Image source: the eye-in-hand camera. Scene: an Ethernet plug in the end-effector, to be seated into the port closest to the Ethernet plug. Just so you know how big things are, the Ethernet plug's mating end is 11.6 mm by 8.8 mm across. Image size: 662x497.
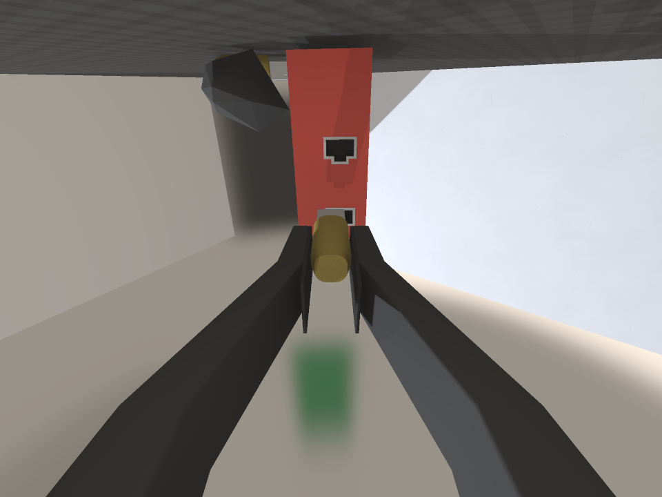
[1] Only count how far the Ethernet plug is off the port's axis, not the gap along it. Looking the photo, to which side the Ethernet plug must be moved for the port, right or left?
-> Right
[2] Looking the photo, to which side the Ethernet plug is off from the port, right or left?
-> Left
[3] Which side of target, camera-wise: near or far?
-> Near.
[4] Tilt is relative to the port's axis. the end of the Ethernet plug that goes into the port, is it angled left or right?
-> left
